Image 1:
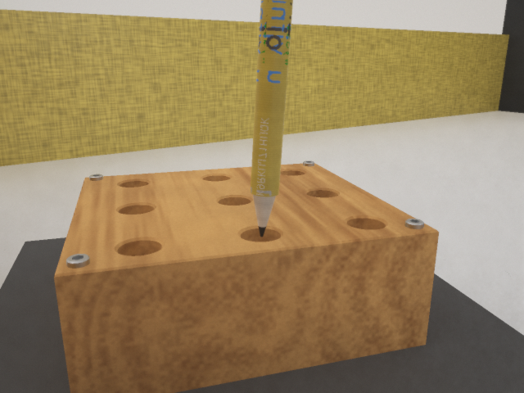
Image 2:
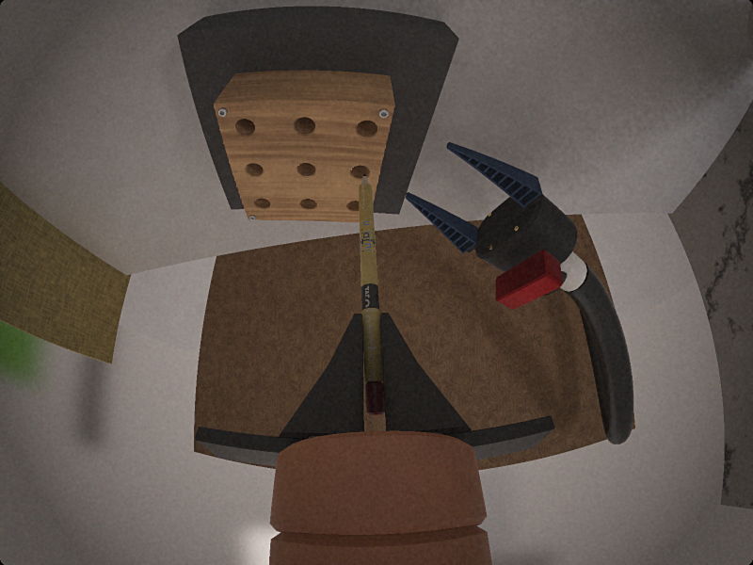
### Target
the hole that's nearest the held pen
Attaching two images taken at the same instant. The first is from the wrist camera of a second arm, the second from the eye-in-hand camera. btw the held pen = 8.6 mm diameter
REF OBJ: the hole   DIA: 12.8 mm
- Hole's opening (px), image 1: (260, 233)
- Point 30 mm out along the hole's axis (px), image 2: (360, 206)
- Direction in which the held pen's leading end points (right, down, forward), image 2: [-0.05, -0.88, 0.47]
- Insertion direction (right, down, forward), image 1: [0.00, 0.96, 0.29]
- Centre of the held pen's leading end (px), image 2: (364, 173)
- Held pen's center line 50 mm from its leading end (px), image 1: (272, 68)
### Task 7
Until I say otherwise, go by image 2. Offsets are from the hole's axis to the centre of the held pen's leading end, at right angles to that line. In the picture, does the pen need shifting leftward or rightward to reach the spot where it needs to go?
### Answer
It needs shifting leftward.
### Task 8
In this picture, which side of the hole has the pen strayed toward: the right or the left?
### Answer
It has strayed toward the right.
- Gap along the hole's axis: 0.2 mm
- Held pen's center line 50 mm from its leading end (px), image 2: (367, 230)
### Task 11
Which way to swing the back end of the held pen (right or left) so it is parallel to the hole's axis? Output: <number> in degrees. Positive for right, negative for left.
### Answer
-1.0
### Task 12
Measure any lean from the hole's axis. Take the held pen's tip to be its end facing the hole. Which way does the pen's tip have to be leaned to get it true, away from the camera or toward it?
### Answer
Toward
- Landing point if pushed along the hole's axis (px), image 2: (364, 173)
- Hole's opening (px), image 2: (360, 172)
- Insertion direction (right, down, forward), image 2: [-0.03, -0.91, 0.42]
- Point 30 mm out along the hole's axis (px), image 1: (260, 138)
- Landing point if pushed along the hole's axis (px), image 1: (261, 236)
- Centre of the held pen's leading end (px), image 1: (261, 236)
